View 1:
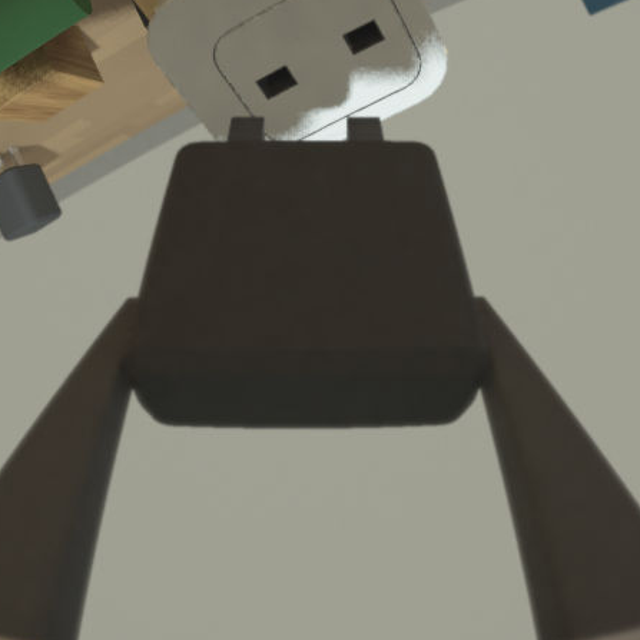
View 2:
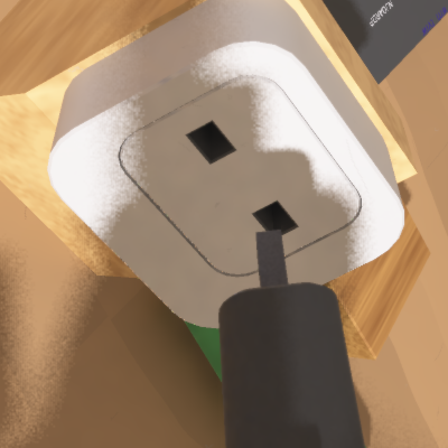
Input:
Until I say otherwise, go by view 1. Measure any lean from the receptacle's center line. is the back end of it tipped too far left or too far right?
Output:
left
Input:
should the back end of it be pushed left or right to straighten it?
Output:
right
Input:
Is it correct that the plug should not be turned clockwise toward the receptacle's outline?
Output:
Yes
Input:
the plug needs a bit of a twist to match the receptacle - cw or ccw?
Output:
ccw
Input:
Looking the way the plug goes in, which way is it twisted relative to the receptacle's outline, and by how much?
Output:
Clockwise, 29°
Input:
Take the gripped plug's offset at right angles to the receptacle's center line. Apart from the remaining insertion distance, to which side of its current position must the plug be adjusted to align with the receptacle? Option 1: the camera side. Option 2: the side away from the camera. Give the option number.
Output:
1
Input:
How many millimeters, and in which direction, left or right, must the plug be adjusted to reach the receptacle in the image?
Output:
5.3 mm, right
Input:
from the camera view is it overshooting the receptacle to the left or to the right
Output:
to the left
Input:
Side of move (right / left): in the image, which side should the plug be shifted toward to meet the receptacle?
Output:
Right
